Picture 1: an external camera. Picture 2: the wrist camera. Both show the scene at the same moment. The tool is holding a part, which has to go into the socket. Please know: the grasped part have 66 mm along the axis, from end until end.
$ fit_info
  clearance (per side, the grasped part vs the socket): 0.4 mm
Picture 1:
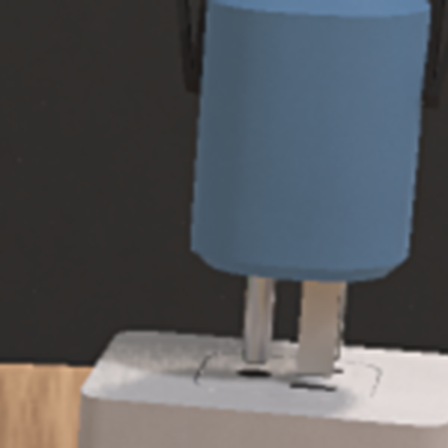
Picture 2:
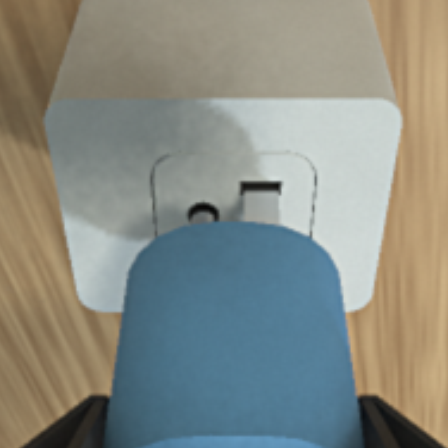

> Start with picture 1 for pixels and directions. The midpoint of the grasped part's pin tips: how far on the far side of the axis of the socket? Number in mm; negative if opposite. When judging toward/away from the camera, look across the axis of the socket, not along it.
0.2
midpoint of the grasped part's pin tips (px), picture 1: (288, 365)
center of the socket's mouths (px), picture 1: (287, 376)
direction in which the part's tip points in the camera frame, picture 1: [-0.02, 0.93, 0.36]
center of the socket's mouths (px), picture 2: (233, 215)
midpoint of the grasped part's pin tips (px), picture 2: (233, 220)
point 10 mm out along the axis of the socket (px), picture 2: (233, 248)
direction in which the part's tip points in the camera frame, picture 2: [0.00, -0.72, 0.70]
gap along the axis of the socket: 2.0 mm
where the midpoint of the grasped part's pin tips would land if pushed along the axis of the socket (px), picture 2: (233, 214)
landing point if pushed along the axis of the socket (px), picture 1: (288, 375)
